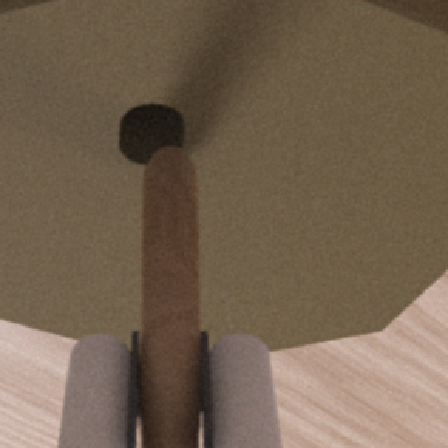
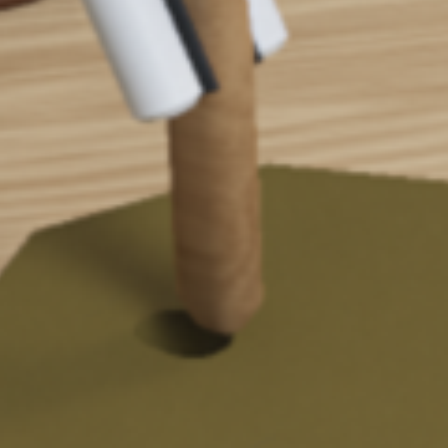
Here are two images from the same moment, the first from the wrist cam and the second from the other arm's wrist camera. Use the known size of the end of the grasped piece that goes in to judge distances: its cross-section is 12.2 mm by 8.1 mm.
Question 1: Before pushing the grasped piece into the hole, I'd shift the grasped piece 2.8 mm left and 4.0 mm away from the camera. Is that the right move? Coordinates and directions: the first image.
No. That move goes the wrong way. Shift the grasped piece 2.8 mm left and 4.0 mm towards the camera. Then push it straight in.

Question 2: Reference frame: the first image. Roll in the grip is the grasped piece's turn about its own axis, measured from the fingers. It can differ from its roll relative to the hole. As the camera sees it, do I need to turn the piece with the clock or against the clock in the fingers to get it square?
against
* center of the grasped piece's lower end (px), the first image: [169, 161]
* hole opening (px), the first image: [151, 135]
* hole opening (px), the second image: [183, 333]
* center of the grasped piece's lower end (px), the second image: [220, 320]
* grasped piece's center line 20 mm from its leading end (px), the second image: [214, 185]
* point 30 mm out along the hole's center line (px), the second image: [170, 128]
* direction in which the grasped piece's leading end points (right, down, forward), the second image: [0.02, 0.87, 0.49]
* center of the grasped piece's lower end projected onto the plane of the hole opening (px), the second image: [221, 332]
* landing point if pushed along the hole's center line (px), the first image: [169, 153]

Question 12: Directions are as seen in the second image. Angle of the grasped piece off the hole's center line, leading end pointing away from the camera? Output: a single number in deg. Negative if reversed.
1
